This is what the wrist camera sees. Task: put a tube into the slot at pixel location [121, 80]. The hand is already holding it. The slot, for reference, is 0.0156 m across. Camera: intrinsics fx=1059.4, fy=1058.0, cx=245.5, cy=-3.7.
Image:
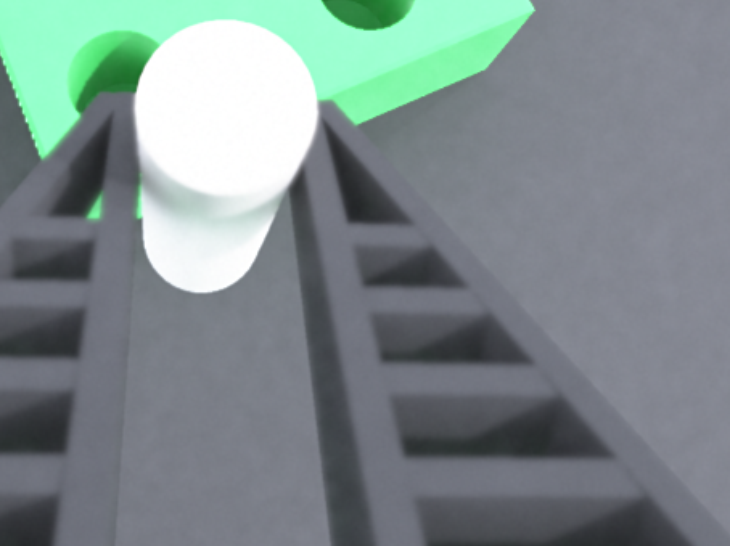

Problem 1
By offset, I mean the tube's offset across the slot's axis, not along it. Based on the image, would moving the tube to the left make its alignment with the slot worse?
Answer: No
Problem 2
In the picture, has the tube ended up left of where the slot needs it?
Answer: No
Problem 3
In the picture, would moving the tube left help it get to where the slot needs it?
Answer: Yes
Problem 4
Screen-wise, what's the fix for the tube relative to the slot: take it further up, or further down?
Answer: Take it further up on the screen.
